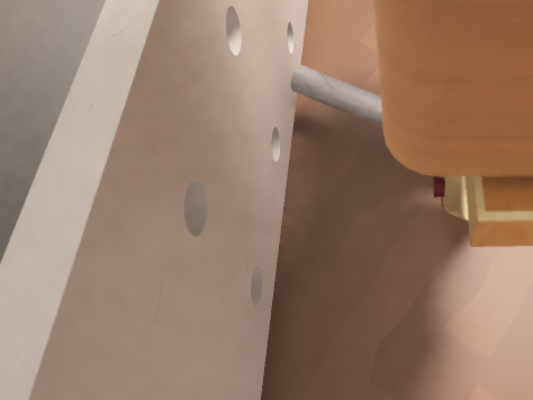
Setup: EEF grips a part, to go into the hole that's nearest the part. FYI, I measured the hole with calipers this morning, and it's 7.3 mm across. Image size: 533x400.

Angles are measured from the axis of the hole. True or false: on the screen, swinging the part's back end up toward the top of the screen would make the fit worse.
False
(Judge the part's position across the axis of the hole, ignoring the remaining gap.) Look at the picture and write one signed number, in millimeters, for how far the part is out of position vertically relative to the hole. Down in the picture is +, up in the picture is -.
+9.5 mm
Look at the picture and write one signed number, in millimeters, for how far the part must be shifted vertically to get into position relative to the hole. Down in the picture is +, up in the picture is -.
-9.5 mm
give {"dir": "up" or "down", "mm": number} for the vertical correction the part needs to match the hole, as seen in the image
{"dir": "up", "mm": 9.5}
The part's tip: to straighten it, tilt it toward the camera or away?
Toward, by 19°.
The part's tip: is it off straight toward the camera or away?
Away, by 19°.
